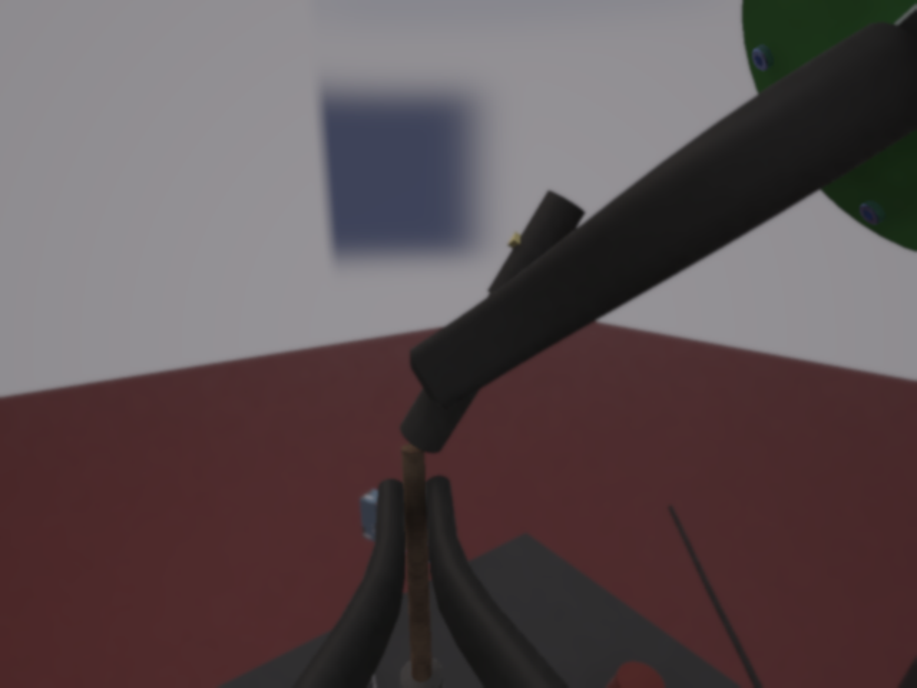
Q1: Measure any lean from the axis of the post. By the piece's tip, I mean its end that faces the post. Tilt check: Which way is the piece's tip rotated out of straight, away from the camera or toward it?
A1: The tip is rotated 7° away from the camera.

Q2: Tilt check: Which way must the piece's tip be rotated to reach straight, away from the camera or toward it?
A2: The tip must be rotated 7° toward the camera.

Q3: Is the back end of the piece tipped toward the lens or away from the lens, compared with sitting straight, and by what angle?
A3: Toward the lens, 7°

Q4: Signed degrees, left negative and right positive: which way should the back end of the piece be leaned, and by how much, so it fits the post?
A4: -31°

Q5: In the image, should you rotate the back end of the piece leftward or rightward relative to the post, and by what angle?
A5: Leftward, 31°

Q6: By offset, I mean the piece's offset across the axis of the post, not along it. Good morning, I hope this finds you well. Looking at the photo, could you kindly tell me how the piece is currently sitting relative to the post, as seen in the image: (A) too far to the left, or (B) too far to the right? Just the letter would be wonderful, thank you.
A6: B

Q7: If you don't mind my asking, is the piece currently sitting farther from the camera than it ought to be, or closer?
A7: closer
